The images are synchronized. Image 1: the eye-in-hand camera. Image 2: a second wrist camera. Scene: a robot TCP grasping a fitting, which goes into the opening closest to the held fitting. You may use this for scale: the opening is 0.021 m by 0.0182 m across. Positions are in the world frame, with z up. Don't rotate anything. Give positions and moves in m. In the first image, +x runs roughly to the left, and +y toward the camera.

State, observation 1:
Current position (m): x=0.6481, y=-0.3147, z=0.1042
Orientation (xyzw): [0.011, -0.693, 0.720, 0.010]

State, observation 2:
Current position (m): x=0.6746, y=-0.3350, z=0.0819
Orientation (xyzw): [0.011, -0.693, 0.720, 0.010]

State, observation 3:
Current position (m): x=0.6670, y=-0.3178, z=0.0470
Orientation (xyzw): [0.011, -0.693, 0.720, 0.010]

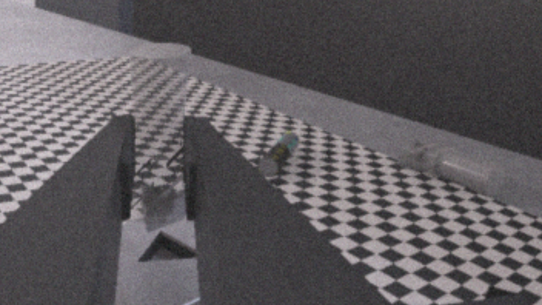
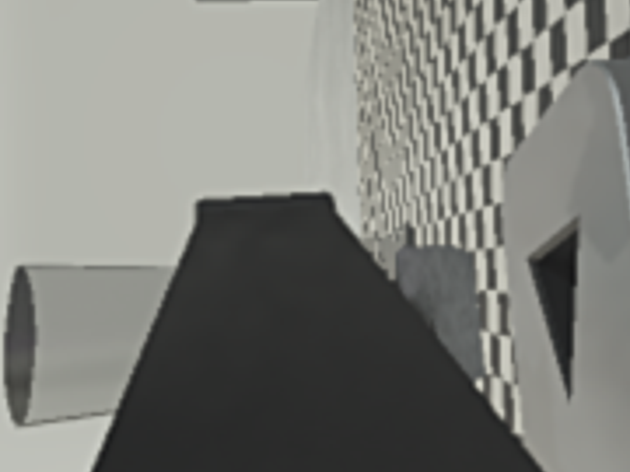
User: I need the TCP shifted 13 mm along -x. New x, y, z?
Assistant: x=0.6540, y=-0.3178, z=0.0470

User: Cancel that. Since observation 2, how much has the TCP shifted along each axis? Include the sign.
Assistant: x=-0.0076, y=0.0172, z=-0.0349
